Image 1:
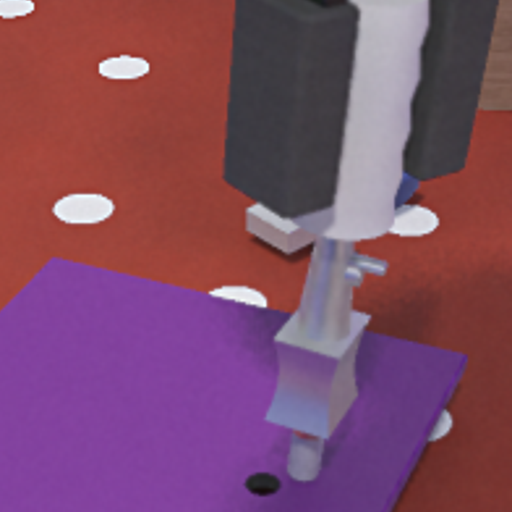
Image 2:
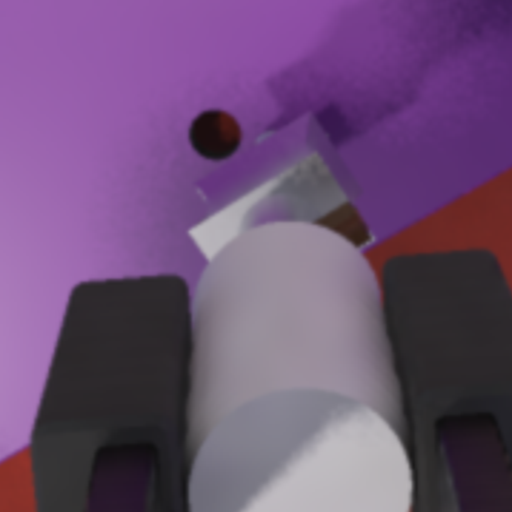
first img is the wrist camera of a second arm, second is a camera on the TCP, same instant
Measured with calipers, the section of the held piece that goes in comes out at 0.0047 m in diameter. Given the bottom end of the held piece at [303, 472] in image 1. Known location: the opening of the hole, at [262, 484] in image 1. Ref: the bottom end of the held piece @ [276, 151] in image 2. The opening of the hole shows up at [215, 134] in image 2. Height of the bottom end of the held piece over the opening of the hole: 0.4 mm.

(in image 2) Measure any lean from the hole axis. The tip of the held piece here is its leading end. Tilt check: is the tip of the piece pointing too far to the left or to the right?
left

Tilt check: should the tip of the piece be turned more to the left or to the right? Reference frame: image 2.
right
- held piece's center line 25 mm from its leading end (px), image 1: [324, 315]
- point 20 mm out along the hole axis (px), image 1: [263, 365]
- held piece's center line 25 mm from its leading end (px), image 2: [282, 242]
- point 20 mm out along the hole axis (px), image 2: [186, 202]
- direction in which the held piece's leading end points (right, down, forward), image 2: [-0.07, -0.17, 0.98]
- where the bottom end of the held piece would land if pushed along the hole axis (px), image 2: [276, 150]
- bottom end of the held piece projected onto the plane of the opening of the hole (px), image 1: [302, 474]

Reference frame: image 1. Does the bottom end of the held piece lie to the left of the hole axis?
no

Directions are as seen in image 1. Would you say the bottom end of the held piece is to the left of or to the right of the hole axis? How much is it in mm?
right, 5.8 mm
